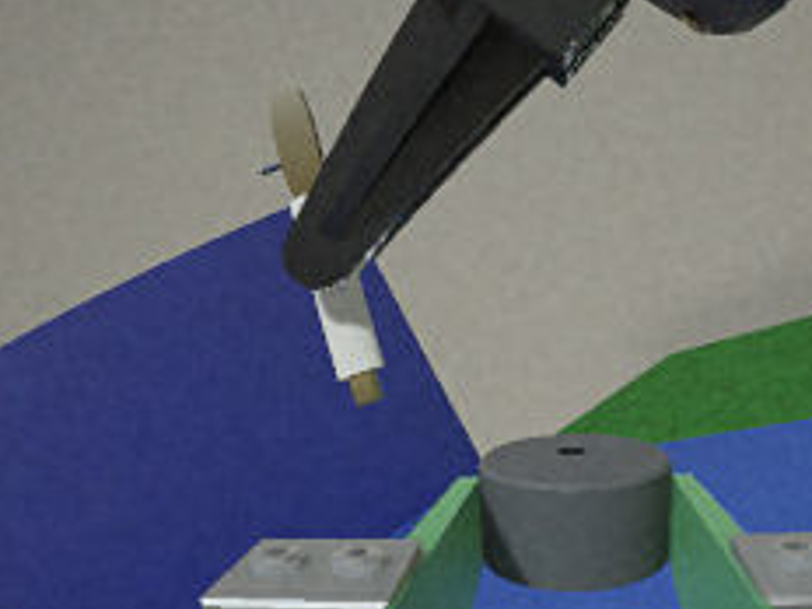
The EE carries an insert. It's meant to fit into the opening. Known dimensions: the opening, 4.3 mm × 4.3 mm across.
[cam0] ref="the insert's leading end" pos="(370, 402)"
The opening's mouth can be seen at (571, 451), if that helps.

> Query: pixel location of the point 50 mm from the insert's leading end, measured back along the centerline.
(287, 103)
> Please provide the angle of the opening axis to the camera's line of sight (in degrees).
74.6°
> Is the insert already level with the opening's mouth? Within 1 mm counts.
No
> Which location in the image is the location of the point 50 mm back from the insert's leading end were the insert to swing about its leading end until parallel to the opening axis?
(354, 65)
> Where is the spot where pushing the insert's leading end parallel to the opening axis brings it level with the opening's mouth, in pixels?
(376, 469)
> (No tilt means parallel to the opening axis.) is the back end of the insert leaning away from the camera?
yes
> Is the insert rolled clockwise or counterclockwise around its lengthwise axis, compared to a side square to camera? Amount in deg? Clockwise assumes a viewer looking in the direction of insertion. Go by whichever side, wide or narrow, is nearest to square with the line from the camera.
Hard to tell from this view: somewhere between 38.0° clockwise and 27.0° counterclockwise. I'd look again from closer, or from another side.
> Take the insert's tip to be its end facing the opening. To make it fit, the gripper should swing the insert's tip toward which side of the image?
Left
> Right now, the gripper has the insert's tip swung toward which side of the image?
Right
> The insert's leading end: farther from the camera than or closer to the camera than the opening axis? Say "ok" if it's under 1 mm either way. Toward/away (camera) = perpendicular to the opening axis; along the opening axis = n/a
Closer
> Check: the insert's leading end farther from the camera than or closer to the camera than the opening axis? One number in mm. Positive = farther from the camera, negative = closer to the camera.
-4.5
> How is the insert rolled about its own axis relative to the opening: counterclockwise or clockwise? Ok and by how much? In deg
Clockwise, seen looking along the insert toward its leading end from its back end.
Unclear from this view: somewhere between 47.0° clockwise and 19.0° counterclockwise. I'd look again from closer, or from another side.
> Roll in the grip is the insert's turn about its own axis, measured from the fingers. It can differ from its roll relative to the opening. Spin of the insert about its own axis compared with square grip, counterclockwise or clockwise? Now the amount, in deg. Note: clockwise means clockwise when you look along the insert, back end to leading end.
Can't tell exactly from this view: somewhere between 40.0° clockwise and 25.0° counterclockwise. I'd look again from closer, or from another side.
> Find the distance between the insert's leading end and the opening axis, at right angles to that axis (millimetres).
30.8 mm
